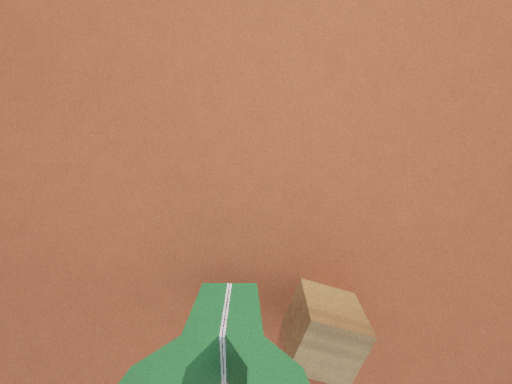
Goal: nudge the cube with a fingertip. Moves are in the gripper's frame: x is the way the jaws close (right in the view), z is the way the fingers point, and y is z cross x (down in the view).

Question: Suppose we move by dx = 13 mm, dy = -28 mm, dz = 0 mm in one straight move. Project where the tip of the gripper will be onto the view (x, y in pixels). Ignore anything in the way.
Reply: [264, 240]

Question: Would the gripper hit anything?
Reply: No
